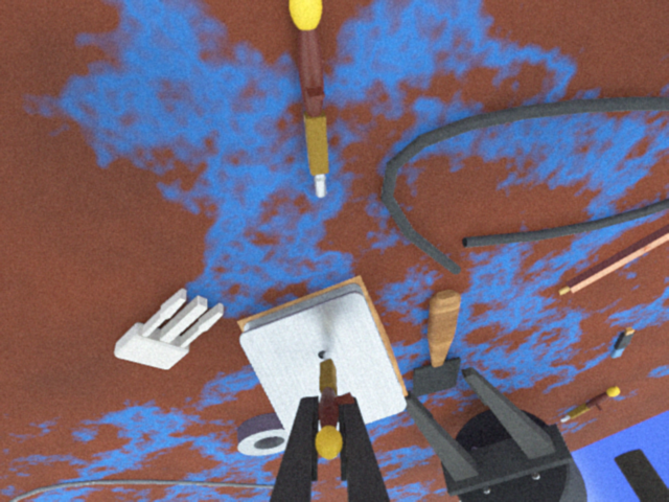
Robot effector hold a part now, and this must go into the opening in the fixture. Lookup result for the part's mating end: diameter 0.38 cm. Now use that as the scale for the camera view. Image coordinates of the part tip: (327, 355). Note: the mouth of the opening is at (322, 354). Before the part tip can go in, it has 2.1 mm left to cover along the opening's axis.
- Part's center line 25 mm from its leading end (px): (328, 385)
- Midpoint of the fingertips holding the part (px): (328, 402)
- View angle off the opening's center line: 31 degrees
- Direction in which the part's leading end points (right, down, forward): [-0.02, -0.19, 0.98]
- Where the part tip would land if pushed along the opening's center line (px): (327, 352)
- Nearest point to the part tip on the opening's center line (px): (322, 357)
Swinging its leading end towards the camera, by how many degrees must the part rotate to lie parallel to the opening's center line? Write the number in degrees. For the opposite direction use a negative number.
5
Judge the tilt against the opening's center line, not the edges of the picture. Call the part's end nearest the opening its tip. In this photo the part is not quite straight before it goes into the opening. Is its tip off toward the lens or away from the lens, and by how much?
Away from the lens, 5°
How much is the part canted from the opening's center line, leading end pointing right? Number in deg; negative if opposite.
0
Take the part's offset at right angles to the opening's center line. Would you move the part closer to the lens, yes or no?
No
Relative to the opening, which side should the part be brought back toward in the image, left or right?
Left
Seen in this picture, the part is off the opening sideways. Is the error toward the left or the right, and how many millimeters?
Toward the right, 2 mm
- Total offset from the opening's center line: 2 mm
